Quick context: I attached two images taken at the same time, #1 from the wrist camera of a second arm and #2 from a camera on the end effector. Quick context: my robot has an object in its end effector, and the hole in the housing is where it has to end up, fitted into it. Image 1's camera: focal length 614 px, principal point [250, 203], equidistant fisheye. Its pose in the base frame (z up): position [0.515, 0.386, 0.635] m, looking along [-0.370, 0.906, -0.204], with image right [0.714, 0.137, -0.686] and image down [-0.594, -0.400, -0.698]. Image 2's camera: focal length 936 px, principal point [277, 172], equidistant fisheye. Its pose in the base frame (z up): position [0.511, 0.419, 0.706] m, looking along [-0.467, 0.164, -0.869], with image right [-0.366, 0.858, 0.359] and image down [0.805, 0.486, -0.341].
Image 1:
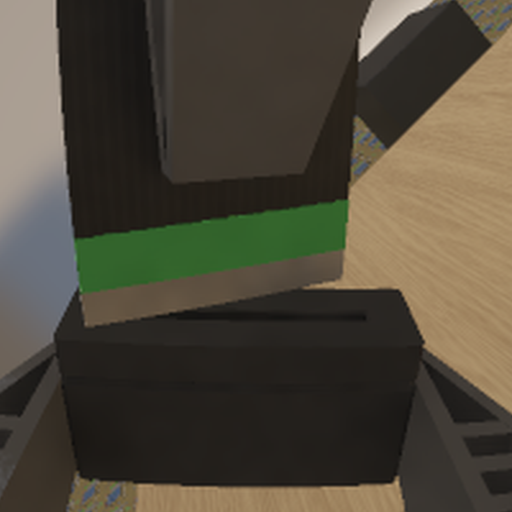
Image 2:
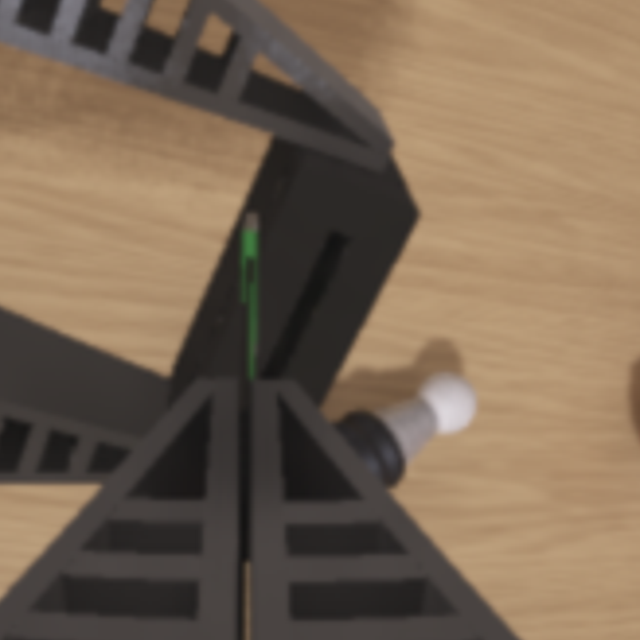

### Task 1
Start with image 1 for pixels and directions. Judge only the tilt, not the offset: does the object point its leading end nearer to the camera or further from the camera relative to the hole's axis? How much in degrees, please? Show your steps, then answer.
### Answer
Leading end at [220, 300]
10 mm back along its center line: [219, 216]
If it were straight, that would be at [220, 215]
The difference has a component of 1.7 px nearer to the camera
At about 3.62 px/mm, that's 1.7 / 3.62 = 0.5 mm
Its tail end leans asin(0.5 / 10) = 3° that way, so its leading end points further from the camera
Answer: Further, 3°
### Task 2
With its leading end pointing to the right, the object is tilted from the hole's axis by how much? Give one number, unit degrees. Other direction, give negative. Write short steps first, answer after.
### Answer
Leading end at [220, 300]
10 mm back along its center line: [219, 216]
If it were straight, that would be at [220, 215]
The difference has a component of 0.4 px to the left
At about 9.84 px/mm, that's 0.4 / 9.84 = 0.0 mm
Its tail end leans asin(0.0 / 10) = 0° that way
Answer: 0
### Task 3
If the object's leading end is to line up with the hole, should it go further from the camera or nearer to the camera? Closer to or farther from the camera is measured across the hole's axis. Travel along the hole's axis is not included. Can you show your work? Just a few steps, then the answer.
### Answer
Image 1: leading end at [220, 300], hole at [239, 314]
Image 2: leading end at [249, 346], hole at [283, 353]
Let g be the gap along the axis, d the offset away from image 1's camera, and s the offset to the right in image 1
s ≈ -2.2 mm
In image 1 it looks 1.5 mm out along the axis: 0.86 g + 0.51 d + 0.01 s = 1.5
In image 2 it looks -3.4 mm across the axis (right is positive): 0.89 d - 0.46 s = -3.4
Solving: g = 4.7 mm, d = -5.0 mm
Answer: Further
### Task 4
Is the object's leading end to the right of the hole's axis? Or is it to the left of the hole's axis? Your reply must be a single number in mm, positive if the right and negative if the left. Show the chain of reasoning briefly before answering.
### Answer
Leading end at [220, 300], hole at [239, 314]
Gap along the axis ≈ 4.7 mm
Pushed straight in, it lands at [220, 337]
Its miss has a component of 19.1 px to the left
Scale that way ≈ 8.65 px/mm
Offset = 19.1 / 8.65 = 2.2 mm
Answer: -2.2
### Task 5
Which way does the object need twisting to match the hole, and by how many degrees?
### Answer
Clockwise, 21°
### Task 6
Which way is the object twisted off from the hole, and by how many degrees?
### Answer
Counterclockwise, 21°
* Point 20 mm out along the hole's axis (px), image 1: [242, 152]
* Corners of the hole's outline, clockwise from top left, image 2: [331, 231], [350, 238], [240, 457], [223, 452]
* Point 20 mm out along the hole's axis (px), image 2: [296, 466]
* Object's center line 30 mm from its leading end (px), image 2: [242, 541]
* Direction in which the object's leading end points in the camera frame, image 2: [-0.01, -0.33, 0.94]
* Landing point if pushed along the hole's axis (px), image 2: [248, 323]
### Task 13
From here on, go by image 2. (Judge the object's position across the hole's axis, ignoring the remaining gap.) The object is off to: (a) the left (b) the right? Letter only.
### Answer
a
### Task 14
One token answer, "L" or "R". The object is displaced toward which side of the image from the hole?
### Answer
L
